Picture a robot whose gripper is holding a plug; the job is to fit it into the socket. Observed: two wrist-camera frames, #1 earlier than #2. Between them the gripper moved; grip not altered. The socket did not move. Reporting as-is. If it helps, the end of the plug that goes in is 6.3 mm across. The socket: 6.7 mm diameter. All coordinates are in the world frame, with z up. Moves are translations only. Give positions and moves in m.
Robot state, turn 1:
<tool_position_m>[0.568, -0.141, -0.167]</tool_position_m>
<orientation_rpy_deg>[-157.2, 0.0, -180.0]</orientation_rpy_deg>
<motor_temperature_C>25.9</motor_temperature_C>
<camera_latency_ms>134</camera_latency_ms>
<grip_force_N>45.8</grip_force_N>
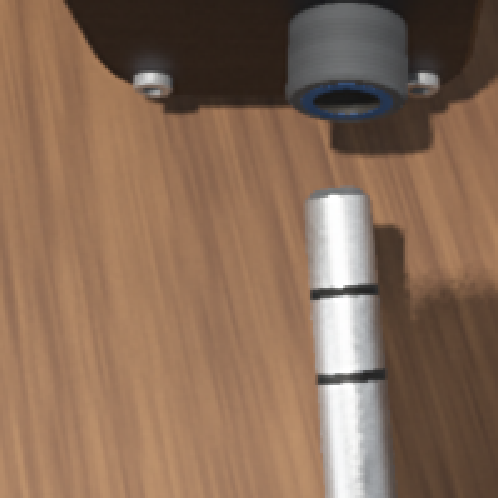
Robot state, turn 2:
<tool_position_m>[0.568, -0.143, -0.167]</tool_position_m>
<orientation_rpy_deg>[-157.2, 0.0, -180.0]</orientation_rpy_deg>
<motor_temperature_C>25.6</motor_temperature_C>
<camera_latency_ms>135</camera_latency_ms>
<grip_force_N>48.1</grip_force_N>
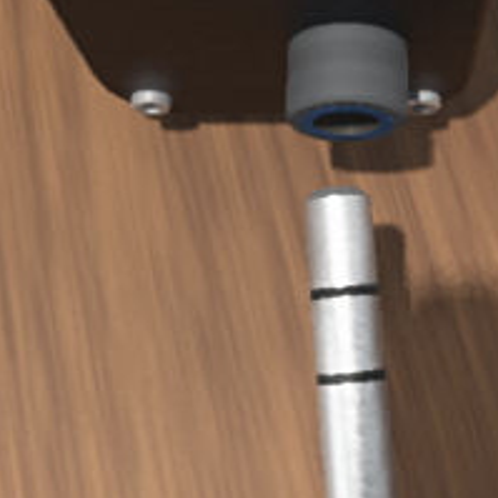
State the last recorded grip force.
48.1 N
